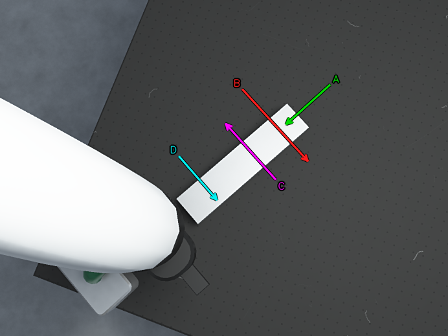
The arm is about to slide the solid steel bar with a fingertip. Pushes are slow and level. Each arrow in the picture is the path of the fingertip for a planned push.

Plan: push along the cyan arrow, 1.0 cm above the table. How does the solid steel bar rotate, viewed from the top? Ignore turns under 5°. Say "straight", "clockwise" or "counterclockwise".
counterclockwise
